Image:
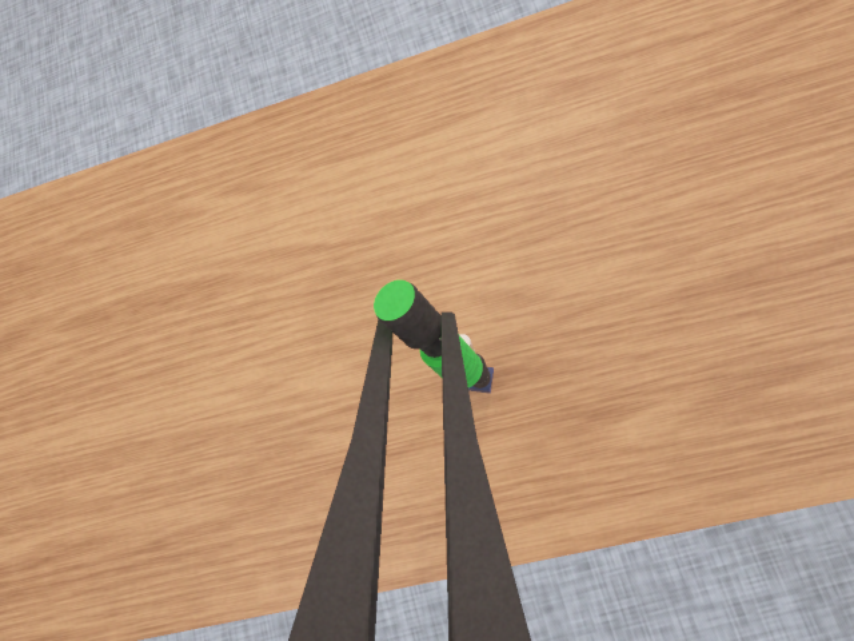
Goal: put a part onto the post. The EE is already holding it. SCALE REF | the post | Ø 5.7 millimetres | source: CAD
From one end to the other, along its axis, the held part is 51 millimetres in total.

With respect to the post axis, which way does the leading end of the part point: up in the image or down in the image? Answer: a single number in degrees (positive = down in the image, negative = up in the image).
12
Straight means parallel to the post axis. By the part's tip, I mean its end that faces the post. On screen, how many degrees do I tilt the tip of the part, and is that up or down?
12°, up
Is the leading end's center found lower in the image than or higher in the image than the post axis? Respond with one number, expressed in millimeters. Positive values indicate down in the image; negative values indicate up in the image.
10.8
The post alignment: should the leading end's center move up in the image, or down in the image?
Up
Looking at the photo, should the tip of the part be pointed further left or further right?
It should be pointed further left.
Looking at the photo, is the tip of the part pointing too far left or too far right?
It's pointing too far right.
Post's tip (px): (462, 341)
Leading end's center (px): (463, 370)
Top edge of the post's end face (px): (462, 334)
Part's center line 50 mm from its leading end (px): (395, 301)
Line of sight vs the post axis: 16 deg
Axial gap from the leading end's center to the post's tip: 2.3 mm
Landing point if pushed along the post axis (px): (464, 371)
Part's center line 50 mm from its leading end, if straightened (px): (440, 331)
